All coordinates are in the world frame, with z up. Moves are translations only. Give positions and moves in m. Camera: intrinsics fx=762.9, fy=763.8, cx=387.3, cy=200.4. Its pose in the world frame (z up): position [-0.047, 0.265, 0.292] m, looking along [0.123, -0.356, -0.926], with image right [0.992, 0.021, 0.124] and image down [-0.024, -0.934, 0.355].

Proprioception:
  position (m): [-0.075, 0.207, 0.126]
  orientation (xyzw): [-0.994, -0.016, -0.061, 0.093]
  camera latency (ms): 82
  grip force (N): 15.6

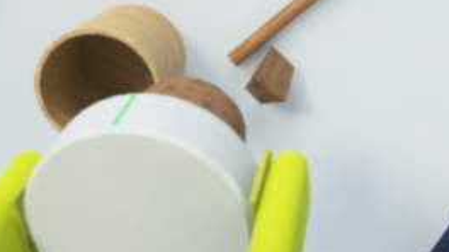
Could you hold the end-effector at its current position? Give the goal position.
[-0.075, 0.207, 0.126]
